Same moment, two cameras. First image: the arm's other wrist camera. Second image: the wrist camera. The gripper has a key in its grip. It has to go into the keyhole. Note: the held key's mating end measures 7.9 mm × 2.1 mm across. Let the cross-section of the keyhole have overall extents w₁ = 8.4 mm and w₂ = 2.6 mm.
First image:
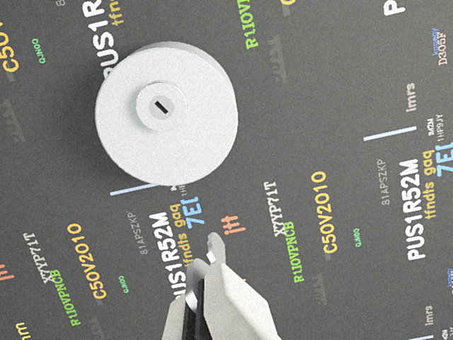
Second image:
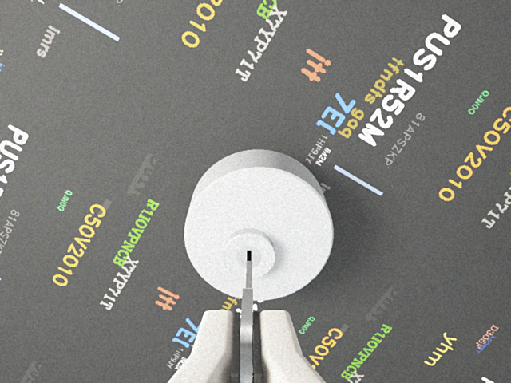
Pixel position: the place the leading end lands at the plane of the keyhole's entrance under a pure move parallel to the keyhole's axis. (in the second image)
(249, 181)

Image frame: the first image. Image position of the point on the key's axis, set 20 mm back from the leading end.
(216, 263)

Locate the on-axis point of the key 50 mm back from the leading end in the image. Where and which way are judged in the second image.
(246, 362)

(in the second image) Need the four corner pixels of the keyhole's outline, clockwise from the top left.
(246, 250), (251, 250), (251, 264), (246, 263)

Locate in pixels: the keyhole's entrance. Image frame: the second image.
(248, 257)

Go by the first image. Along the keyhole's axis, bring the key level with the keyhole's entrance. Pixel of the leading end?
(216, 161)

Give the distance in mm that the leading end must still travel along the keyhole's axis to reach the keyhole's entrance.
84.9 mm

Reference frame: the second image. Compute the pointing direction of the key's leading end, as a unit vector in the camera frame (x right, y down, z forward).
[0.02, -0.36, 0.93]

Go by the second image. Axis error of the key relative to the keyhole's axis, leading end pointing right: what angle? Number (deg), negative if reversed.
+1

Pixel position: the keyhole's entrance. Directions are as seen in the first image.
(161, 107)

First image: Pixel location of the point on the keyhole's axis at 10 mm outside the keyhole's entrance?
(159, 112)

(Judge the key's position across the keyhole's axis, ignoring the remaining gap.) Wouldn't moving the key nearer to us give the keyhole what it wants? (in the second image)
No

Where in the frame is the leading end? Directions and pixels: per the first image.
(215, 235)

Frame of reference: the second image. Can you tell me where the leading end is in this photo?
(249, 266)

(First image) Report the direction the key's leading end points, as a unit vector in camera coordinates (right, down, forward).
[-0.01, -0.34, 0.94]
